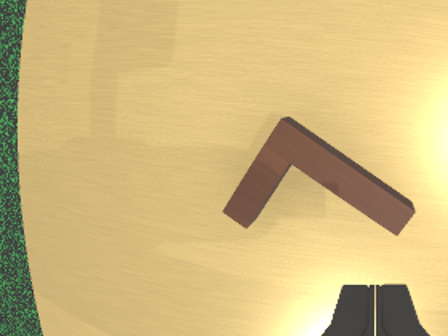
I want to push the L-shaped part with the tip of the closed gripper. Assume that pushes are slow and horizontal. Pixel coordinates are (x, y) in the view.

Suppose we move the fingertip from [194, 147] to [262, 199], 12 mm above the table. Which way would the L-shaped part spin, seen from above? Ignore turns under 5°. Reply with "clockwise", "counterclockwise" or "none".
counterclockwise
